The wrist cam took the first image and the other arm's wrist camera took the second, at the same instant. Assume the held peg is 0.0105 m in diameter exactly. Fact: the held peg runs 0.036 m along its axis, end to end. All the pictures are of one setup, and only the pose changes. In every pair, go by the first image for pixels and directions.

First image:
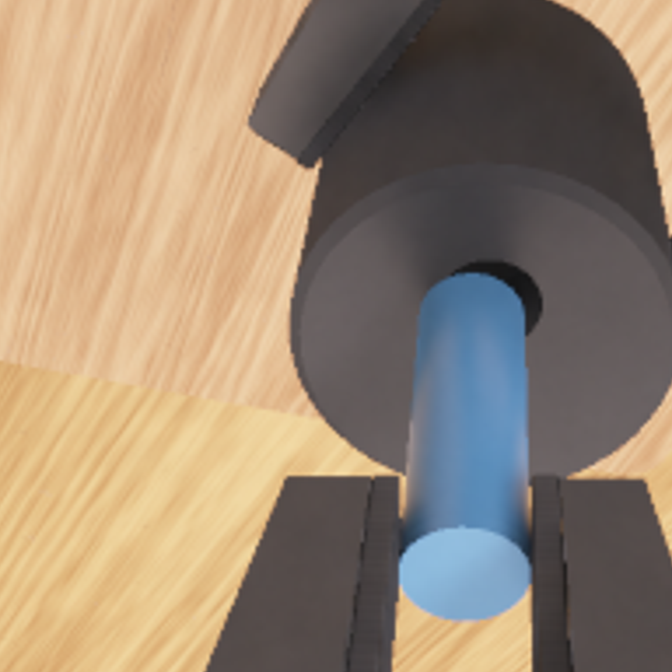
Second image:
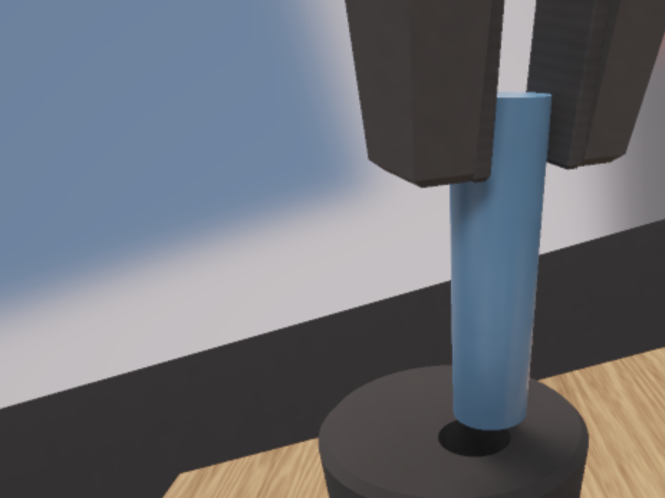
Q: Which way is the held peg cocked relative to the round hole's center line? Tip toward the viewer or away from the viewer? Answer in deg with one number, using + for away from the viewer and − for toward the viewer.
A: 0

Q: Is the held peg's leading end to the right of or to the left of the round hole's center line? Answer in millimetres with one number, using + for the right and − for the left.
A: -2

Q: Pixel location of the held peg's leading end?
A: (471,318)

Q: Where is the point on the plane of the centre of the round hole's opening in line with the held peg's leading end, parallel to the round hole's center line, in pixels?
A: (472,294)

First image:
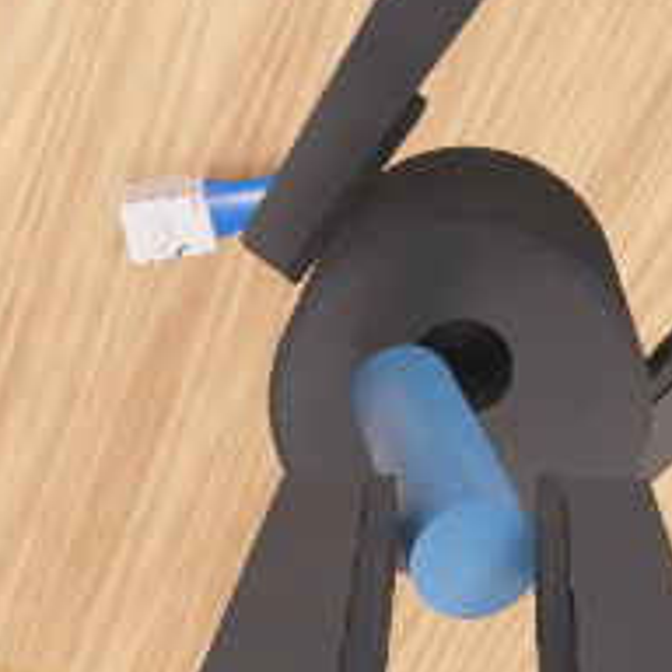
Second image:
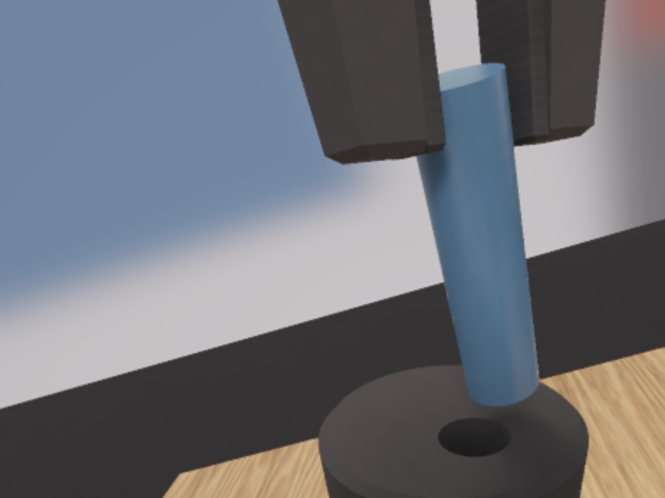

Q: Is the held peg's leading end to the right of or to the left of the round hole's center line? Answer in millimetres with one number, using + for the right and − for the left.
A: -6

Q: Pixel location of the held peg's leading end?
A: (404,394)

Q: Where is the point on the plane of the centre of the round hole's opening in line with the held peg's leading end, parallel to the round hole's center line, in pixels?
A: (408,373)

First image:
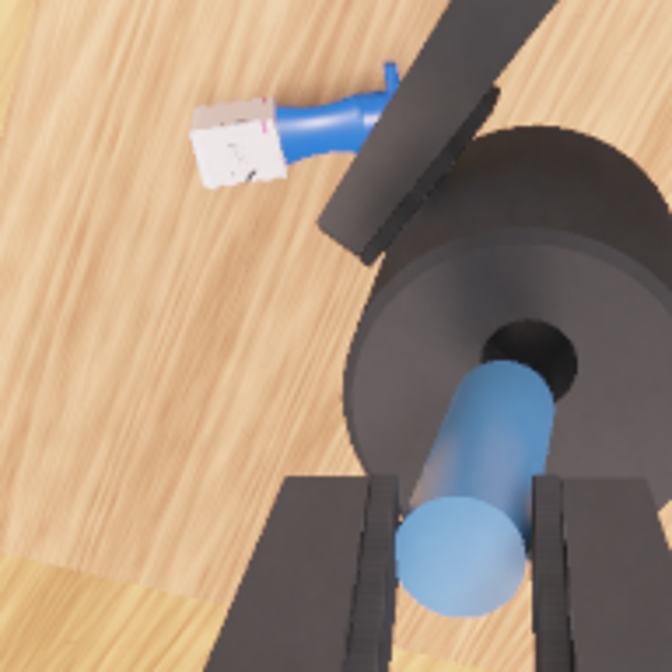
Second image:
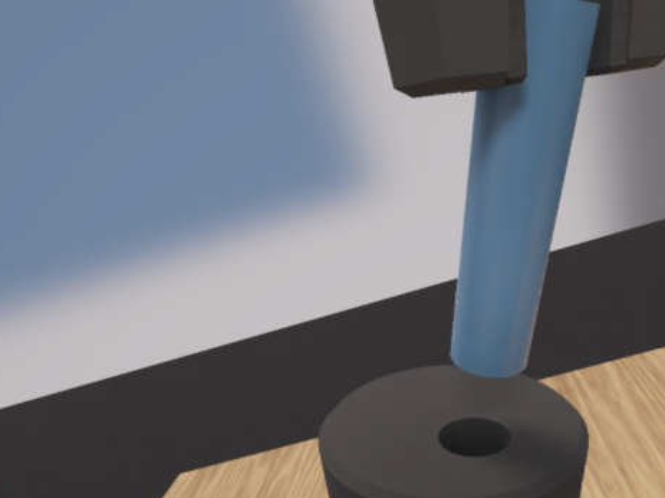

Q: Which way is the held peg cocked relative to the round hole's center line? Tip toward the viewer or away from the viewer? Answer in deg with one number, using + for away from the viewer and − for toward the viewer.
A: 6

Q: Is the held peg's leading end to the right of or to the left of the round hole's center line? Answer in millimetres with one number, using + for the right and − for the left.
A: -2

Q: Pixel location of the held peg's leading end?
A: (503,409)

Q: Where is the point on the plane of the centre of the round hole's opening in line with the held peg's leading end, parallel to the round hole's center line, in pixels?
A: (508,364)

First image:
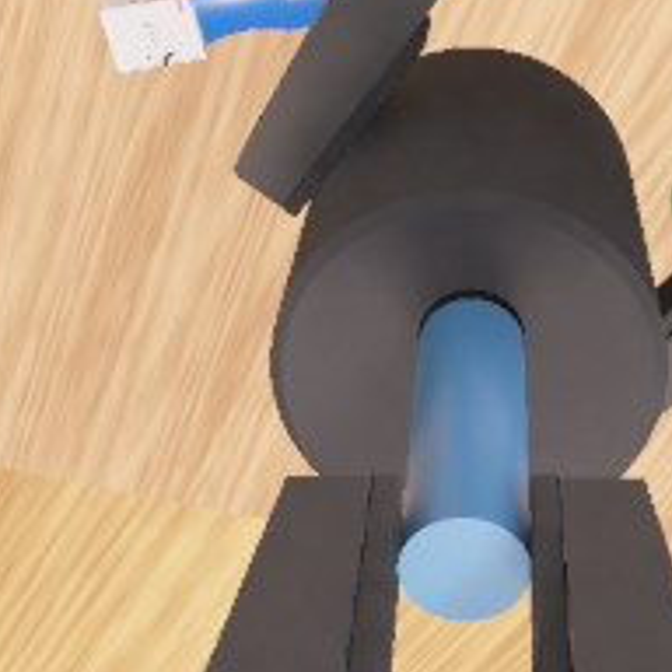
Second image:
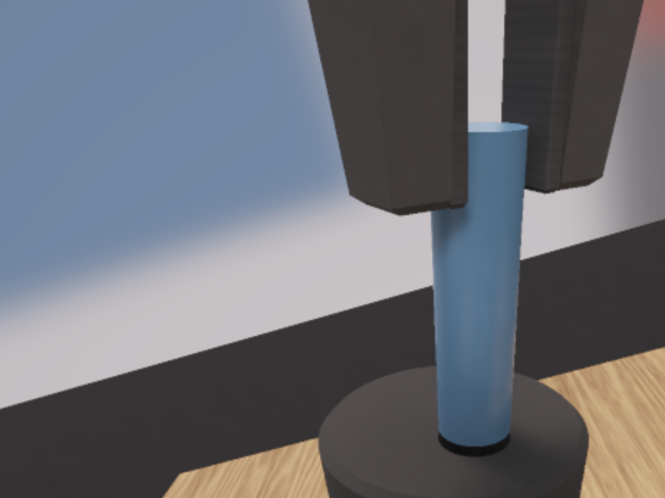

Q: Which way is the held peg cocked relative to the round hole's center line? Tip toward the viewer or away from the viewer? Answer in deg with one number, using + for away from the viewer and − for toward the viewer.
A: 0

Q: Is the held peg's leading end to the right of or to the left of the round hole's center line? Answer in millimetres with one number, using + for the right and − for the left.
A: 0

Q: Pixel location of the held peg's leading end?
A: (471,345)

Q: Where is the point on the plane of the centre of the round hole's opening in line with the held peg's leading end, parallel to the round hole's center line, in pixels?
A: (471,337)

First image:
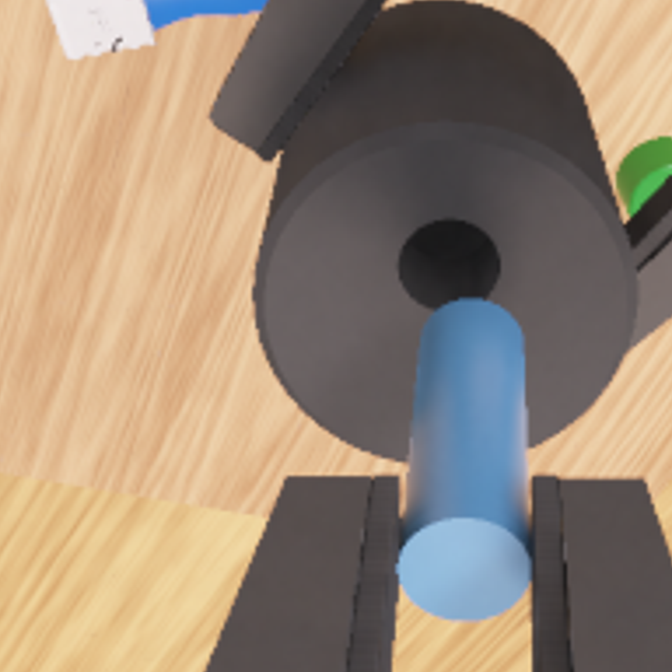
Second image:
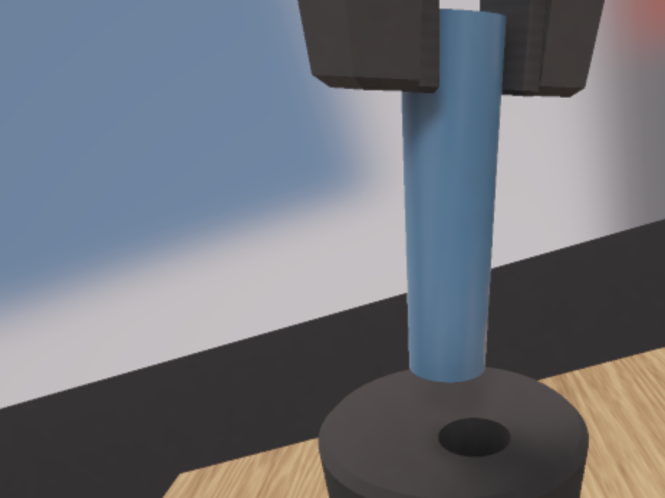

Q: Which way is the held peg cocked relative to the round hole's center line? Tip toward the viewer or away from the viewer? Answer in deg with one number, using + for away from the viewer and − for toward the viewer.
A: 0

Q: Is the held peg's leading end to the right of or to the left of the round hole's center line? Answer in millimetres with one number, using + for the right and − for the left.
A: 2

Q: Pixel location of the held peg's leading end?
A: (471,345)

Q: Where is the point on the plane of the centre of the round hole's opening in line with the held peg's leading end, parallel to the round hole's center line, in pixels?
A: (468,298)

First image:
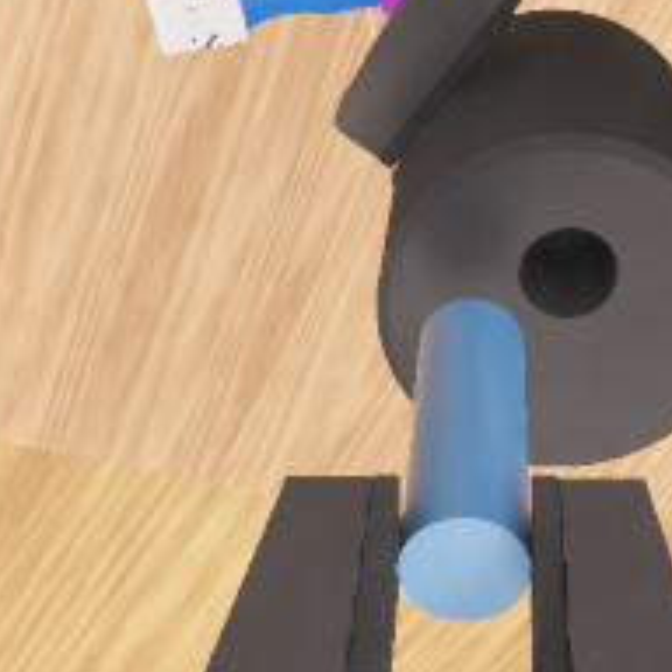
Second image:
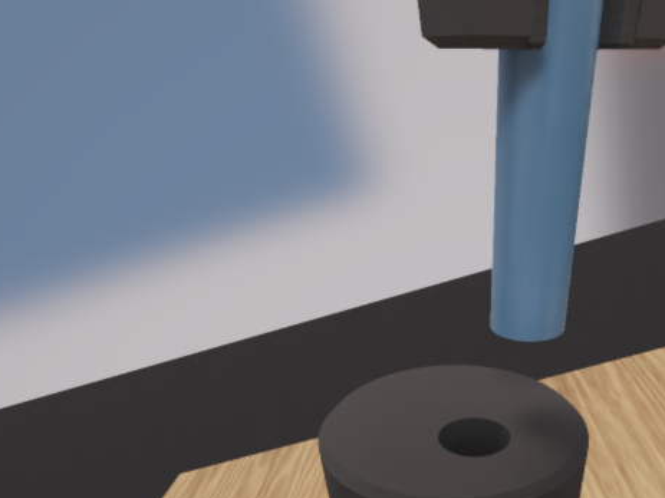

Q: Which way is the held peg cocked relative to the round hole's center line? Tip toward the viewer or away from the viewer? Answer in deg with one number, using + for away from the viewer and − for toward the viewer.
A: 0

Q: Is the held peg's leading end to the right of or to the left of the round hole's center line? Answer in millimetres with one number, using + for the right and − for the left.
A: -10

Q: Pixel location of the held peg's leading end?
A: (471,345)

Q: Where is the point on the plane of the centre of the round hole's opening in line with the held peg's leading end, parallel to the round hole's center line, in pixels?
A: (473,283)
